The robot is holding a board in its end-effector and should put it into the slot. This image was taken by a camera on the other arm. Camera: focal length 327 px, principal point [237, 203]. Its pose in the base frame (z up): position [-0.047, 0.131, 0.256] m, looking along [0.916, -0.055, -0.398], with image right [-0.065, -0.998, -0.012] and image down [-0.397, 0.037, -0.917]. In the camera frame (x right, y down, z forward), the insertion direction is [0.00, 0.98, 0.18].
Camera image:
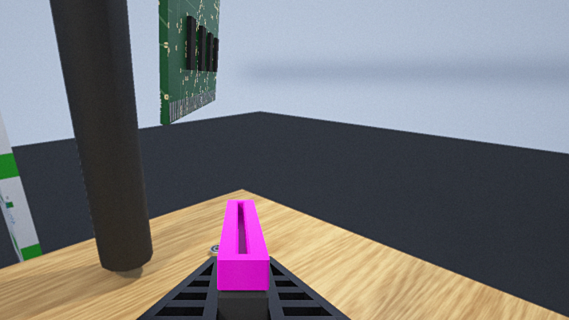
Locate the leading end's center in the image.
[196, 108]
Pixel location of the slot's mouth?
[241, 219]
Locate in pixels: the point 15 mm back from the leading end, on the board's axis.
[198, 50]
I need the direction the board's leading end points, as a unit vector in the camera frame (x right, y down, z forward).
[-0.07, 0.93, 0.37]
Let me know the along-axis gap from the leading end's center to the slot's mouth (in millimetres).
35 mm
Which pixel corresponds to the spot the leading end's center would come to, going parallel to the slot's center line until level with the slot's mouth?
[199, 227]
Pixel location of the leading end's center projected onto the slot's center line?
[241, 111]
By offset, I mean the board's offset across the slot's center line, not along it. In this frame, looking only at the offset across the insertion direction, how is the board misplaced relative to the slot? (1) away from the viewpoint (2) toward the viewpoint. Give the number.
2
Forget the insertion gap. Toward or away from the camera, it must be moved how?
Away from the camera
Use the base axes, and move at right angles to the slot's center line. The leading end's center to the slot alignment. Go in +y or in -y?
-y
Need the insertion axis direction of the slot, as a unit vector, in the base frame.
[-0.23, 0.03, -0.97]
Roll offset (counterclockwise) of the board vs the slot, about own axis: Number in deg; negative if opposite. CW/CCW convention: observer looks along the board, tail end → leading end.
-3
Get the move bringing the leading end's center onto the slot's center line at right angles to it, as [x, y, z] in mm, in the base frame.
[9.1, -13.4, -2.5]
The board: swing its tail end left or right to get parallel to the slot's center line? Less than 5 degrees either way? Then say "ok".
ok
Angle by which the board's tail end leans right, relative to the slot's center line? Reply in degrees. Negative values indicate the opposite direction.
4
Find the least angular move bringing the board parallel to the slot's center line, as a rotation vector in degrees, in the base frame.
[-3, 11, 1]
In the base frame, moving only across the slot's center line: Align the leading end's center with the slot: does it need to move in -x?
no
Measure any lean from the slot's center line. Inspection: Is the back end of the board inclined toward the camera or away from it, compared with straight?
The back end is inclined 11° toward the camera.
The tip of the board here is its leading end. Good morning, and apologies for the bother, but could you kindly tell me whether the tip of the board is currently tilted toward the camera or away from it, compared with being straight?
Away
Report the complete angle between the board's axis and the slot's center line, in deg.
12 degrees
